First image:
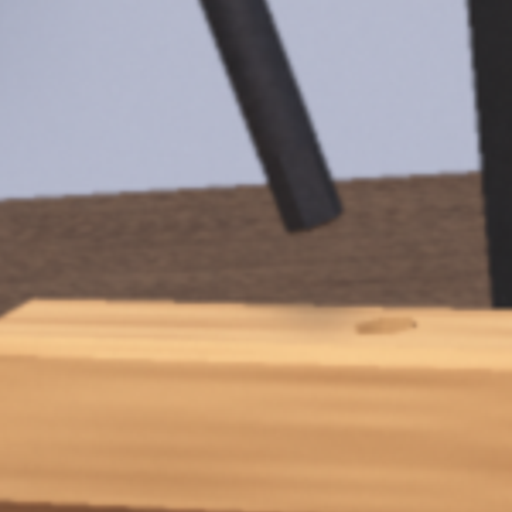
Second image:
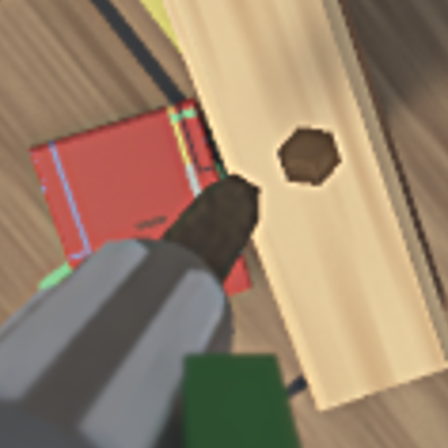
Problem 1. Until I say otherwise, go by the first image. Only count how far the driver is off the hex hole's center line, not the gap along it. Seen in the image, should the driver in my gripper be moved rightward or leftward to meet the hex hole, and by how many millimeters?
Rightward, 7 mm
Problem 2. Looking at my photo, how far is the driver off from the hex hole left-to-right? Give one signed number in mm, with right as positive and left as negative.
-7 mm
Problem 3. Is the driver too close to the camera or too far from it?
Too close
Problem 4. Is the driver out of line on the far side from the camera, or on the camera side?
On the camera side, 7 mm.
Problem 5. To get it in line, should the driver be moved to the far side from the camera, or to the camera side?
To the far side from the camera, 7 mm.
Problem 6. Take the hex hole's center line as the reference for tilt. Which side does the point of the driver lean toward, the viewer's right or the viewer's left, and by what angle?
The viewer's right, 15°
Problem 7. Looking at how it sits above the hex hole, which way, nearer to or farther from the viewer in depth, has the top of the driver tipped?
Away from the viewer
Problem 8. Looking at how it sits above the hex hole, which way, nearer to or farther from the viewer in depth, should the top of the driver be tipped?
Toward the viewer
